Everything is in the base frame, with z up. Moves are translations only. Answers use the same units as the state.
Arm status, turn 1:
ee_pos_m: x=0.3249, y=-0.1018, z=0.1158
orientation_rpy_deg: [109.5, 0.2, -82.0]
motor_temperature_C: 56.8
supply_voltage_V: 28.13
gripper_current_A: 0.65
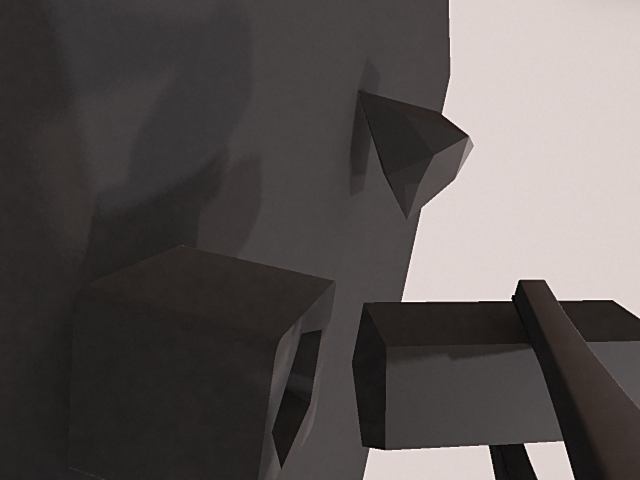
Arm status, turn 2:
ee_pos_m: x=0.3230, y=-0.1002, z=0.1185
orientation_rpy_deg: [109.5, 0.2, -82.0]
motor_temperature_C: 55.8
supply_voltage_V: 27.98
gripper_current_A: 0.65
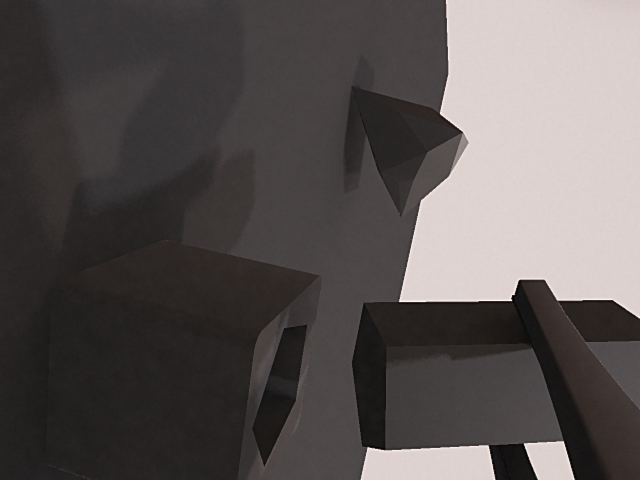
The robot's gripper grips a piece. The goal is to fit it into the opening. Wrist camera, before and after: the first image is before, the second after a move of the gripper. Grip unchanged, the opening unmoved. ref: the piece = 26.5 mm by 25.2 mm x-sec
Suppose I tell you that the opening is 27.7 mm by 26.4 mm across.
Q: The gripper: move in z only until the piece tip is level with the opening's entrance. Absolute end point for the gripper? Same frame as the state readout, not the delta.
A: x=0.3230, y=-0.1002, z=0.1031

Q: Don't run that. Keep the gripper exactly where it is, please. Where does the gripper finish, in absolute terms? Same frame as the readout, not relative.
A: x=0.3230, y=-0.1002, z=0.1185
